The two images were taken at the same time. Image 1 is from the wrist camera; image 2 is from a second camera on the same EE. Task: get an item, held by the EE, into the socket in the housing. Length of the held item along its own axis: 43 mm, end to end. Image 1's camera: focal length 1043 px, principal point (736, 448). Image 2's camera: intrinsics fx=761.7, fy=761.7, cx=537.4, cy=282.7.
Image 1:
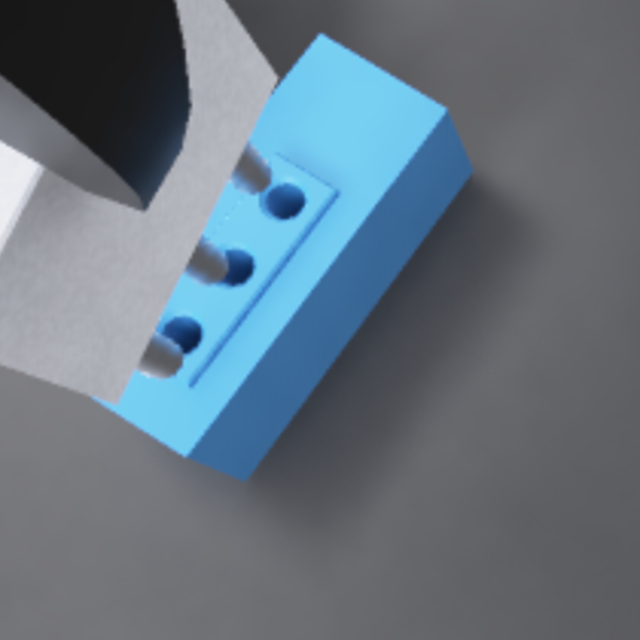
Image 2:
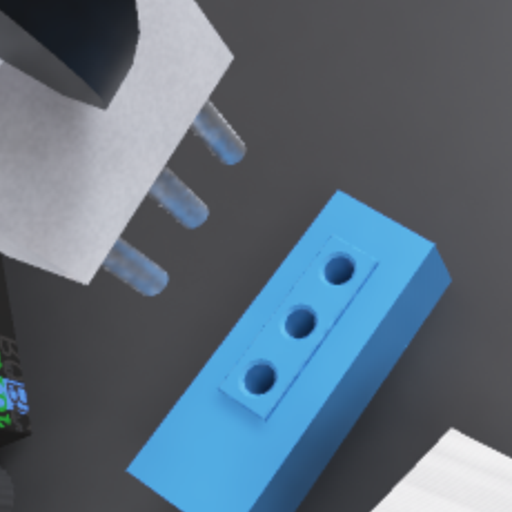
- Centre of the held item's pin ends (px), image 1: (207, 266)
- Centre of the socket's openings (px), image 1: (232, 265)
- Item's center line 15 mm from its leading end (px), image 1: (149, 221)
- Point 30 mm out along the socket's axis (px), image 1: (120, 166)
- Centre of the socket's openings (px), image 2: (298, 322)
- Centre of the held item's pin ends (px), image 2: (193, 214)
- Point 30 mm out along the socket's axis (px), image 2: (225, 262)
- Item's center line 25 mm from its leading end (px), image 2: (90, 118)
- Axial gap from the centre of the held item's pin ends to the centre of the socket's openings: 25 mm
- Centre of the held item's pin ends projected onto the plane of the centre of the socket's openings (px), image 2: (259, 272)
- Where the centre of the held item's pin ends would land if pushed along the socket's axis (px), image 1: (288, 333)

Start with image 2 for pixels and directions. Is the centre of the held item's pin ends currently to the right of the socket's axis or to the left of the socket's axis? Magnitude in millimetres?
Left, 9 mm

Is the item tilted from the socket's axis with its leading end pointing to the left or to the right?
Right

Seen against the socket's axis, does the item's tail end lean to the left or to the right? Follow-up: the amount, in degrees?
Left, 3°

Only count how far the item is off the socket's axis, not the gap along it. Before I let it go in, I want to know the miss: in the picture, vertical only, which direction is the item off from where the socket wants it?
Up

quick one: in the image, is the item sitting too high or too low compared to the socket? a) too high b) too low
a

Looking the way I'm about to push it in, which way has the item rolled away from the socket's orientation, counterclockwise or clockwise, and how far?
Counterclockwise, 11°.

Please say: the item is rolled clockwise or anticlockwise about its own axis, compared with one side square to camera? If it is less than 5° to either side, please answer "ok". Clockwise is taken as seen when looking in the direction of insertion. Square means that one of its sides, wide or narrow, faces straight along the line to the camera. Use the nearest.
Anticlockwise

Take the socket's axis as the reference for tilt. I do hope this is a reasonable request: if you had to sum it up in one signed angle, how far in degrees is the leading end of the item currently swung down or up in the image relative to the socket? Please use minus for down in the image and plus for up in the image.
-4°

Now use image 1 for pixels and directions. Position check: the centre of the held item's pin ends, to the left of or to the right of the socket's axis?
Right

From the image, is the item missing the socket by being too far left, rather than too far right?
No

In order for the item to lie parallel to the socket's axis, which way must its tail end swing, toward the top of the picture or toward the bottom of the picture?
Up

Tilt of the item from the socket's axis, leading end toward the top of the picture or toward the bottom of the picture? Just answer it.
Up
